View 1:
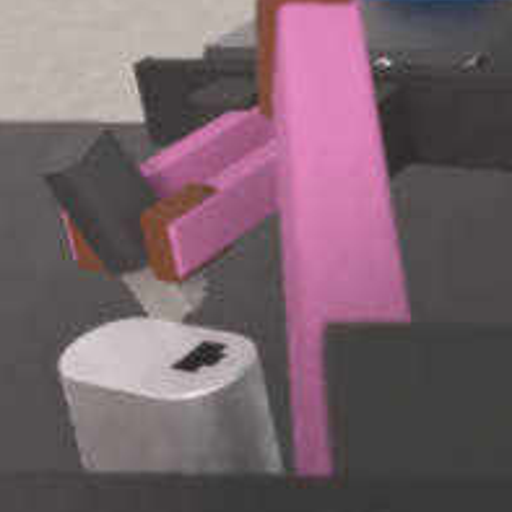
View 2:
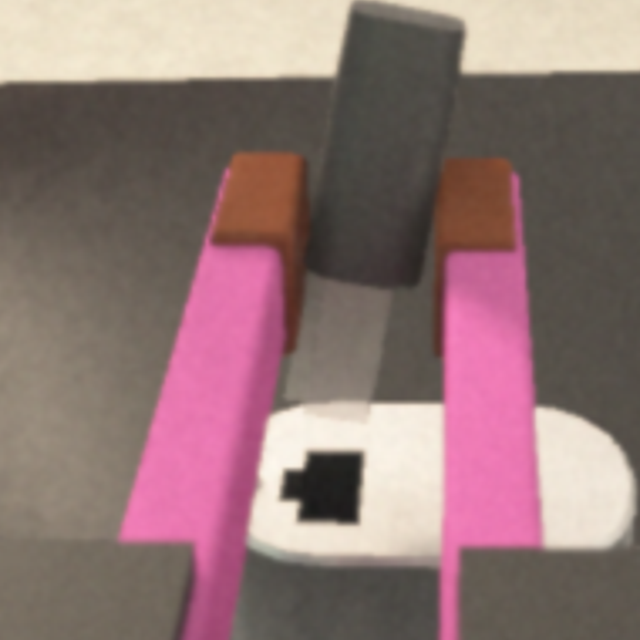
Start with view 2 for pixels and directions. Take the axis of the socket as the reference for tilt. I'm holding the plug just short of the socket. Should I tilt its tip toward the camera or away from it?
Away from the camera.
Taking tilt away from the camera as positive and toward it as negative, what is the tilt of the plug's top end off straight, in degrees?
+16.6°
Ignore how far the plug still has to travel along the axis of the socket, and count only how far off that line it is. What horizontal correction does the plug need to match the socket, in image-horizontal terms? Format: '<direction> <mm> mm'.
left 1.0 mm
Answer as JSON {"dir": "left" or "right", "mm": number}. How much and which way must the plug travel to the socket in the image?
{"dir": "left", "mm": 1.0}
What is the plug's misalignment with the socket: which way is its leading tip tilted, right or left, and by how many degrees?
Left, 11.1 degrees
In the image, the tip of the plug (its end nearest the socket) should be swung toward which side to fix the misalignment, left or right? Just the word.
right
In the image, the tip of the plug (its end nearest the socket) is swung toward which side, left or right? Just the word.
left
